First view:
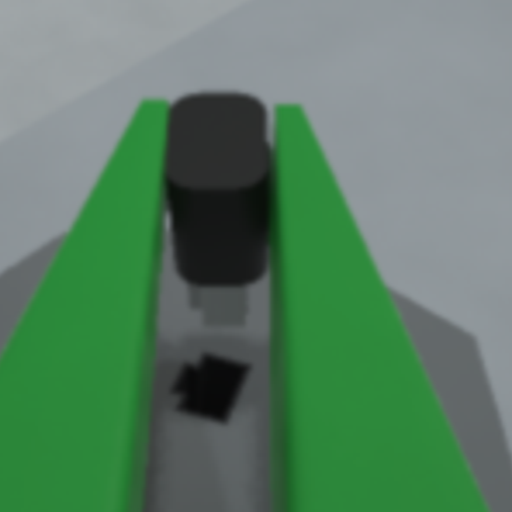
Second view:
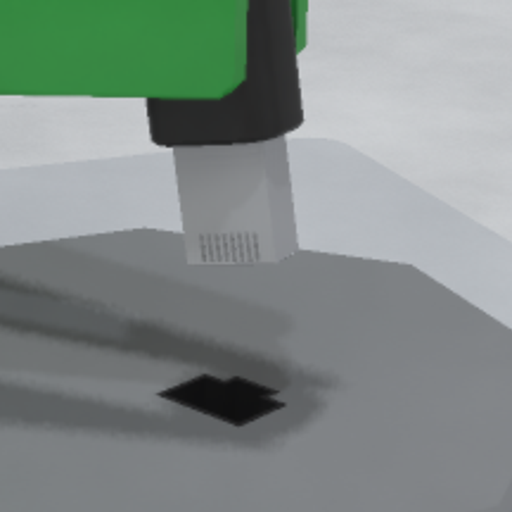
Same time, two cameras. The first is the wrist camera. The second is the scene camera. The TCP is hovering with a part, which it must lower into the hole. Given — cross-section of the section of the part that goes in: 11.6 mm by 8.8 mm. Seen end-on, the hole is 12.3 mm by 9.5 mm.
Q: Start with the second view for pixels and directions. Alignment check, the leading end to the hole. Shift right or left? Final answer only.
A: left
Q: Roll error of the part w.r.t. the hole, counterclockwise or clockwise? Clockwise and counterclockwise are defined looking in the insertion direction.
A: counterclockwise
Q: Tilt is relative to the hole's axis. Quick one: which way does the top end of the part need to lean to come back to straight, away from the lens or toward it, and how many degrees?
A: Toward the lens, 8°
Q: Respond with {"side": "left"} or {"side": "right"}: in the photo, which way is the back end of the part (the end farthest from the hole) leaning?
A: {"side": "left"}
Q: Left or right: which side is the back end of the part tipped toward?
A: Left
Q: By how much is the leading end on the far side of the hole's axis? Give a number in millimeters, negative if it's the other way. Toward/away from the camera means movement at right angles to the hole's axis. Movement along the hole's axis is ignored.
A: -2
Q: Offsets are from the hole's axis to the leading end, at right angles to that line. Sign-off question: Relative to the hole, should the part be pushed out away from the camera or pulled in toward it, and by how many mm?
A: Out away from the camera, 2 mm
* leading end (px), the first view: (225, 296)
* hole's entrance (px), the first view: (214, 387)
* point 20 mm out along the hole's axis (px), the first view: (217, 307)
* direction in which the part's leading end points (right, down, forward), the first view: [0.03, 0.75, 0.67]
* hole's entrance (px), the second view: (221, 399)
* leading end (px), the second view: (243, 258)
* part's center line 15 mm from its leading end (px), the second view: (228, 135)
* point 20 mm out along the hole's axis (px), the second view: (225, 246)
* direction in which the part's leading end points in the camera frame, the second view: [0.10, 0.98, 0.18]
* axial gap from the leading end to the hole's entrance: 19 mm
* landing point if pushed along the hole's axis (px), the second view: (239, 407)
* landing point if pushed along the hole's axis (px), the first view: (221, 374)
